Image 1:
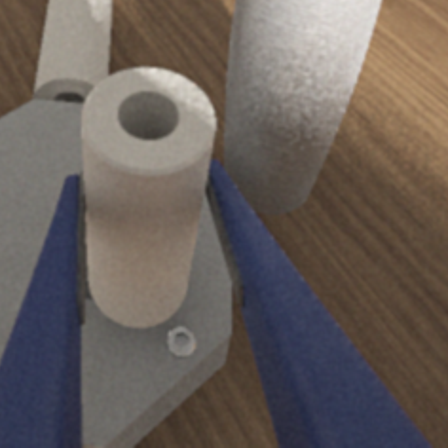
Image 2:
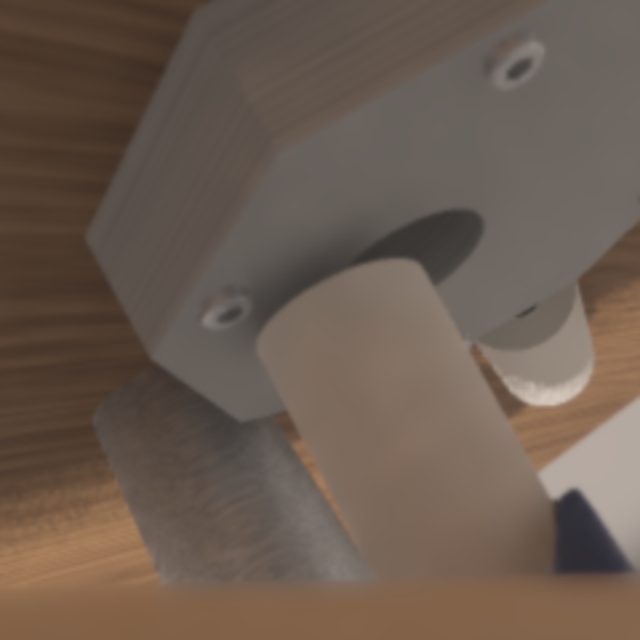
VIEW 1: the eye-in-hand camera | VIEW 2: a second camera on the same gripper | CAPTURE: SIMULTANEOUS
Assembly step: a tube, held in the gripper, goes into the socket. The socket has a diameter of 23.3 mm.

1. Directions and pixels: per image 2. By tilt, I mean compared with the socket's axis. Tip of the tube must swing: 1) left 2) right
1

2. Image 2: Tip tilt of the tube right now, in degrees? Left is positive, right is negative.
-2.4°

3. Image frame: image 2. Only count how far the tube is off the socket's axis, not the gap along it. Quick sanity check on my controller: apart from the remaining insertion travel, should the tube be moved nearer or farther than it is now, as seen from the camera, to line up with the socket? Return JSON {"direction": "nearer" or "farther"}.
{"direction": "farther"}

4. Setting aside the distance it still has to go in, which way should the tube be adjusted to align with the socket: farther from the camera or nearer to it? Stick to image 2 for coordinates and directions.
Farther

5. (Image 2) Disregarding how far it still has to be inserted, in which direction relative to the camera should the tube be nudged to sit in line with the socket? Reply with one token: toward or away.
away

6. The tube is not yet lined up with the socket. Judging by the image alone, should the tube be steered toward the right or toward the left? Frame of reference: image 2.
Toward the right

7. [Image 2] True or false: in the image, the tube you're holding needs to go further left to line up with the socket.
False

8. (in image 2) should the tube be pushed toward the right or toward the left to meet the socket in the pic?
toward the right
